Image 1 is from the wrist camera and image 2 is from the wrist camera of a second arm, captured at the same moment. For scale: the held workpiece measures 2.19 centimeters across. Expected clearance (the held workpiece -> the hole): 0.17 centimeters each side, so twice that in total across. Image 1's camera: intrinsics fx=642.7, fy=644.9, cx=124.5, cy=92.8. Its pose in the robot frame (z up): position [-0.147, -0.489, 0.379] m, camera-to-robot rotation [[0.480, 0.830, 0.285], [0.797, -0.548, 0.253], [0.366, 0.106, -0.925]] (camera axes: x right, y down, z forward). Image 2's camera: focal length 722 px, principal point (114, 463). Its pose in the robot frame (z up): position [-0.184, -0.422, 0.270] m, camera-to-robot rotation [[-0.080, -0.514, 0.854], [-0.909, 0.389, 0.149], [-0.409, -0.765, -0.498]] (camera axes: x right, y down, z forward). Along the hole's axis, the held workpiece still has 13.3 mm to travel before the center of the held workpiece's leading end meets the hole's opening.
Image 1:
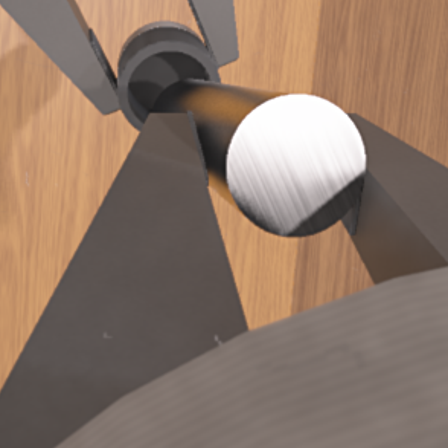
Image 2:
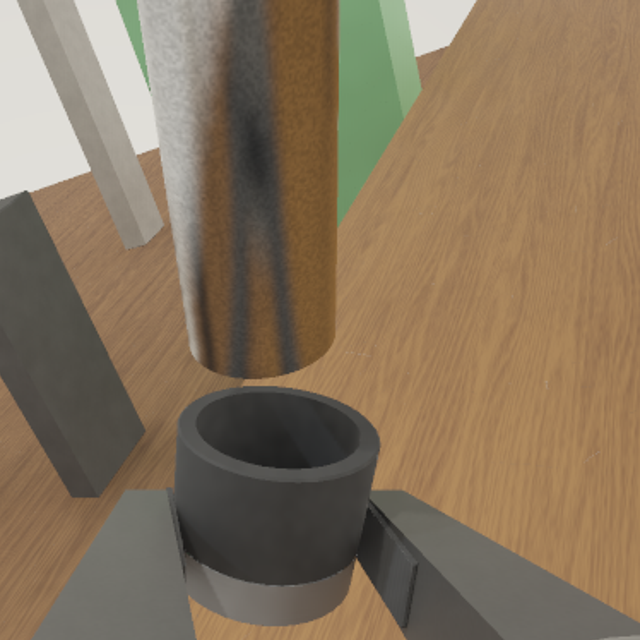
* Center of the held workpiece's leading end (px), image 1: (190, 118)
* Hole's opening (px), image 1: (169, 92)
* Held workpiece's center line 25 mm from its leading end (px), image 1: (210, 127)
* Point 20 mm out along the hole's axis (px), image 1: (175, 116)
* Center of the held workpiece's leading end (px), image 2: (260, 334)
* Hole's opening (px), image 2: (276, 426)
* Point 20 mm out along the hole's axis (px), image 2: (293, 302)
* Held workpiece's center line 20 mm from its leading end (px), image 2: (252, 209)
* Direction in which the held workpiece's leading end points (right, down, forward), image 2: [0.20, 0.71, 0.67]
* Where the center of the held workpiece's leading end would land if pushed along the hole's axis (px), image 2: (252, 412)
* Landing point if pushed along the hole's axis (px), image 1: (185, 102)

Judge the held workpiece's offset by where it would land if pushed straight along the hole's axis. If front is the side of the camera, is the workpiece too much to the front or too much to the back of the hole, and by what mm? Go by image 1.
Too much to the back, 4 mm.

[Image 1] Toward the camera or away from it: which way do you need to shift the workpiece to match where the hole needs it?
Toward

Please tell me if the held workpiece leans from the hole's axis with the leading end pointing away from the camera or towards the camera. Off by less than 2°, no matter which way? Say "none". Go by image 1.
Away

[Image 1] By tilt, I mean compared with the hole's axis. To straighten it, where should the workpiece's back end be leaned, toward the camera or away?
It should be leaned away from the camera.

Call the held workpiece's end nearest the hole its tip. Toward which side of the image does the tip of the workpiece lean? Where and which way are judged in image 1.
Left

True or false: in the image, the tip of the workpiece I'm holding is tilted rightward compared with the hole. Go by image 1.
False
